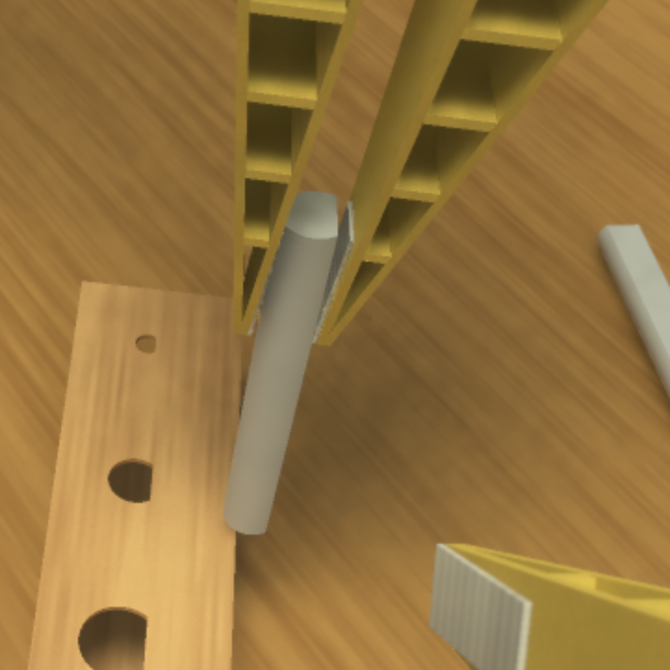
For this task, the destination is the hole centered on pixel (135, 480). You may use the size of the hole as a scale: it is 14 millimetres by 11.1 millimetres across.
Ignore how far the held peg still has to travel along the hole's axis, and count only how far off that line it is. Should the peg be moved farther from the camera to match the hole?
Yes
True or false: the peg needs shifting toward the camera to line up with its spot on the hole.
False
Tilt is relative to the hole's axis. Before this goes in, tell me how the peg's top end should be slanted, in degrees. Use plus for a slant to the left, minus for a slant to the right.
-3°
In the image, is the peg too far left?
No
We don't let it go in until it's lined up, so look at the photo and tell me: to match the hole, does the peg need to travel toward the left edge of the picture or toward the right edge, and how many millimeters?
Toward the left edge, 29 mm
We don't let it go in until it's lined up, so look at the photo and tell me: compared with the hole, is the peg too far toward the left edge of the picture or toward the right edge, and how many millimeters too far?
Toward the right edge, 29 mm
